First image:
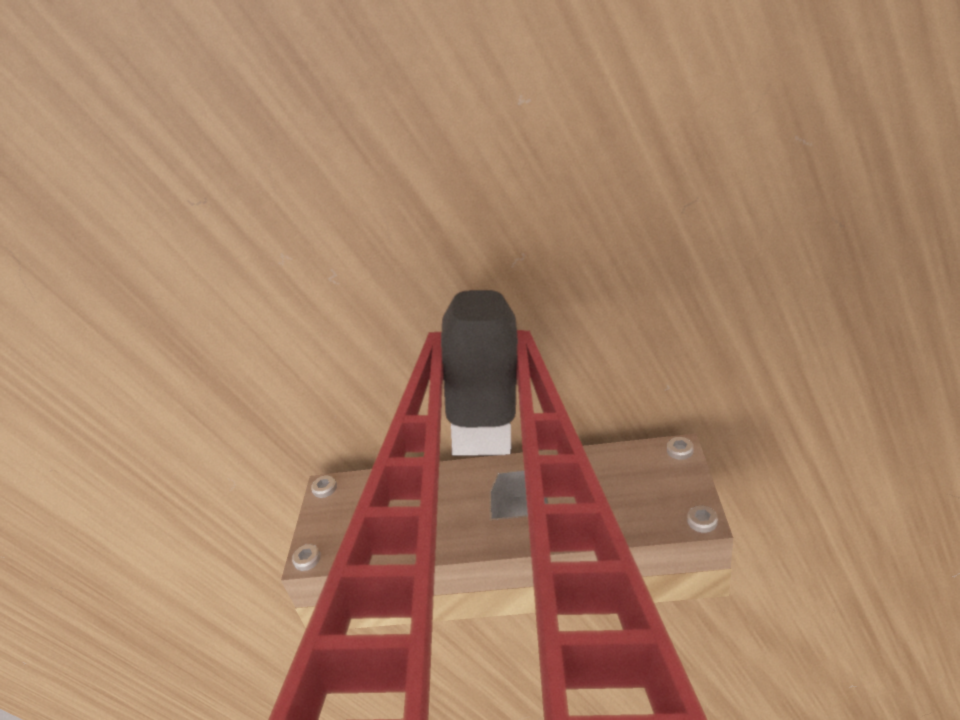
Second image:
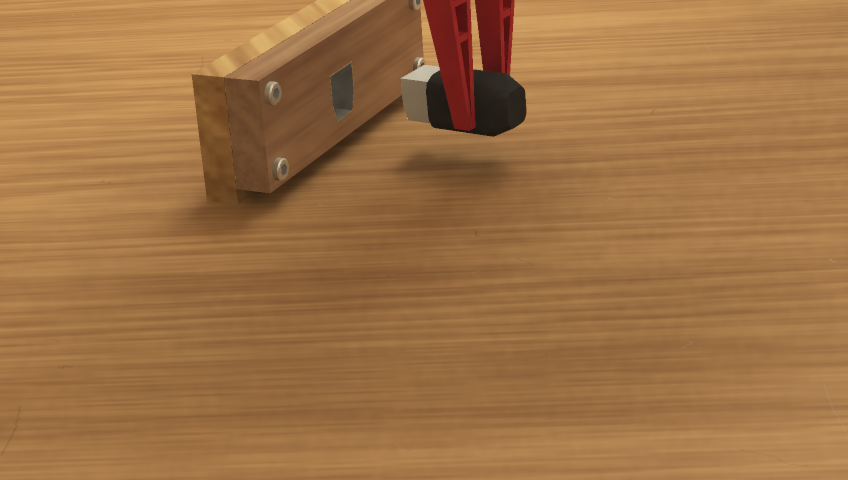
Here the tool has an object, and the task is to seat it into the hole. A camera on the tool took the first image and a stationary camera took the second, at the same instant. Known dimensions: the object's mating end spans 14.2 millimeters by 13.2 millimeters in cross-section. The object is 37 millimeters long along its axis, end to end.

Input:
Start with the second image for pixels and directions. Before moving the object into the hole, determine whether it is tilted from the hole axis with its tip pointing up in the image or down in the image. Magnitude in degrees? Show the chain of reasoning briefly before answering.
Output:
Tip at [414, 93]
30 mm back along its center line: [497, 104]
If it were straight, that would be at [504, 102]
The difference has a component of 3.4 px down in the image
At about 3.37 px/mm, that's 3.4 / 3.37 = 1.0 mm
Its back end leans asin(1.0 / 30) = 2° that way, so its tip points up in the image
Answer: 2° up

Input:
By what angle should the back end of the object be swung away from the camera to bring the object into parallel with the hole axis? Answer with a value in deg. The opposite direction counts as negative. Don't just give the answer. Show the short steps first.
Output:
If it were straight, the object would be seen about 65° from end-on
It's seen about 57° from end-on
Its back end leans 65 - 57 = 8° towards the camera, so its tip points away from the camera
Answer: +8

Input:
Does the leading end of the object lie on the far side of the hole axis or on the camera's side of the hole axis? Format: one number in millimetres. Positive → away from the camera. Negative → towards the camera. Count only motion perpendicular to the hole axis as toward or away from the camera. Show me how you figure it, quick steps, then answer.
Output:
The second image: tip at [414, 93], hole at [342, 92]
The first image: tip at [481, 433], hole at [518, 493]
Let g be the gap along the axis, d the offset away from the second image's camera, and s the offset downward in the second image
s ≈ -1.9 mm
In the second image it looks 21.7 mm out along the axis: 0.89 g + 0.46 d = 21.7
In the first image it looks -6.1 mm across the axis (right is positive): -0.89 d + 0.46 s = -6.1
Solving: g = 21.3 mm, d = 5.9 mm
Answer: +5.9

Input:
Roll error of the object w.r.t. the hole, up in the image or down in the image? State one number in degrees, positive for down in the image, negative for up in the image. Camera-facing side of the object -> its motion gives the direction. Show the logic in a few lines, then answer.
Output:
Across its tip, its midline runs from [411, 71] to [416, 115]
Matched to the hole, that would run from [412, 71] to [415, 115]
So it's rolled about 1° down in the image
Answer: +1

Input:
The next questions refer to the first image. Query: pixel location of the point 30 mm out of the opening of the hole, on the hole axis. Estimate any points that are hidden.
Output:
[501, 404]

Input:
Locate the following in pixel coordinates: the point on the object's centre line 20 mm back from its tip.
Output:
[479, 368]

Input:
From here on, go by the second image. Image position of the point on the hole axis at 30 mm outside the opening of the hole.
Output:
[431, 101]

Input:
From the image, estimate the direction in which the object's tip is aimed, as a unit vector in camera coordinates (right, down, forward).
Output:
[-0.83, -0.16, 0.53]

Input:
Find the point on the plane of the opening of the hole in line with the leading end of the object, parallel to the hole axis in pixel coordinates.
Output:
[352, 87]

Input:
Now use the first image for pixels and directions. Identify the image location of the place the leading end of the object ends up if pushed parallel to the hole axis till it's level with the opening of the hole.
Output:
[494, 494]

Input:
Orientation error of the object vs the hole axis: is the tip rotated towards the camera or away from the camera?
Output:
away

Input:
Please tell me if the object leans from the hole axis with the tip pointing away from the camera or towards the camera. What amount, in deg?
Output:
2° away
